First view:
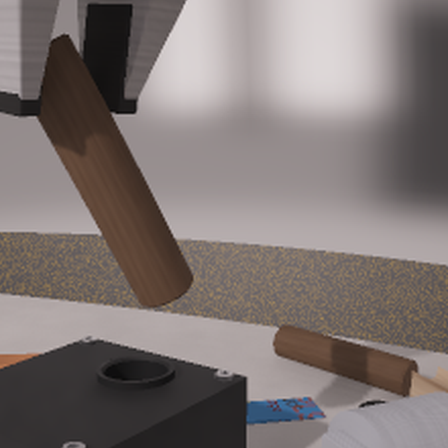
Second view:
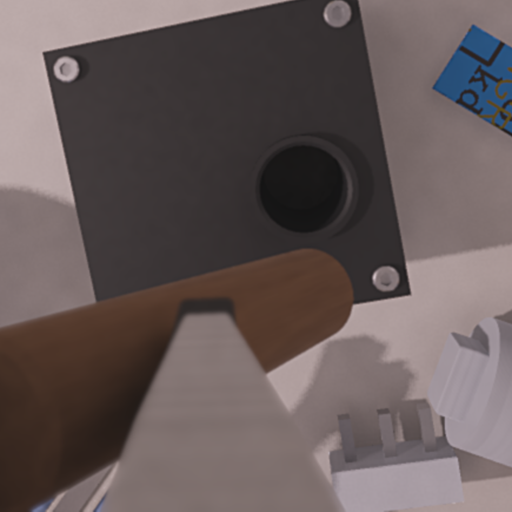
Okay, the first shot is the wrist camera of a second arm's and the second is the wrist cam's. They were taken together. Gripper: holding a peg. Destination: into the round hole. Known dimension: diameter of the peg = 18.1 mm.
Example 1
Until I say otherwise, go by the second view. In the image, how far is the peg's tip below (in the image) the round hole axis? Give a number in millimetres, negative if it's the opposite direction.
16.9
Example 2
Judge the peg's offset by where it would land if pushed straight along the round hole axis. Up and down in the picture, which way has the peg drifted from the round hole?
Down
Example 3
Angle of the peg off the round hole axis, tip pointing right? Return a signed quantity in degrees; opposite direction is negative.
26
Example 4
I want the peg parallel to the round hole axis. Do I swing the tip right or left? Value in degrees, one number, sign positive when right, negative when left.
-26
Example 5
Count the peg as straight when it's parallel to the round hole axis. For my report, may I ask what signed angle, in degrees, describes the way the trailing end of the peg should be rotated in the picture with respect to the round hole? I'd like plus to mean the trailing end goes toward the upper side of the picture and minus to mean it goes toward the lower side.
-5°
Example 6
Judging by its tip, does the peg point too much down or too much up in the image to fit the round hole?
down
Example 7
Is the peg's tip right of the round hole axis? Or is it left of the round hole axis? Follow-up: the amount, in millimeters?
right, 1.1 mm
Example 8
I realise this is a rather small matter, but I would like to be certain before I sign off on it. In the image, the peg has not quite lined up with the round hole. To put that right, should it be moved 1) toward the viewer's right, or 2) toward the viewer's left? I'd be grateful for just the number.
2
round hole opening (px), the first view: (135, 368)
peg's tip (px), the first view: (167, 291)
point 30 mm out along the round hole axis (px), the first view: (131, 280)
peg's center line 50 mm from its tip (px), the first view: (90, 145)
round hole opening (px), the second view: (303, 189)
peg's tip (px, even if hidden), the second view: (312, 293)
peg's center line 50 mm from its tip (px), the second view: (168, 352)
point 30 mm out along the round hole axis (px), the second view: (307, 211)
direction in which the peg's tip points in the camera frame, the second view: [0.49, 0.01, 0.87]
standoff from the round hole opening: 28.8 mm
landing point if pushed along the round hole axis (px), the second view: (307, 259)
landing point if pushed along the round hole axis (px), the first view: (170, 380)
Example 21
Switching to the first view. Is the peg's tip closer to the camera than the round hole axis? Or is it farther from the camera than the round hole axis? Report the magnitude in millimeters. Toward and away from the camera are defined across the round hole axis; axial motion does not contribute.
closer, 12.8 mm
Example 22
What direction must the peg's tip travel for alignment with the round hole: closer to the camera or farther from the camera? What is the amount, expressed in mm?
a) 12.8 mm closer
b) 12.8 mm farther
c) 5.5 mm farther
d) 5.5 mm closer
b
